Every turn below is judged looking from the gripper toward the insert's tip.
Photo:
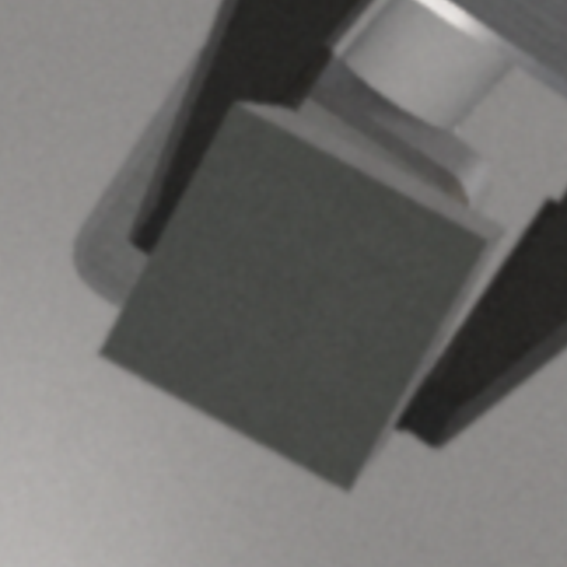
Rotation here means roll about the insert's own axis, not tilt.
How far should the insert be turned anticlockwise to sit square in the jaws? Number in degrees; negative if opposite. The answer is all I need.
+5
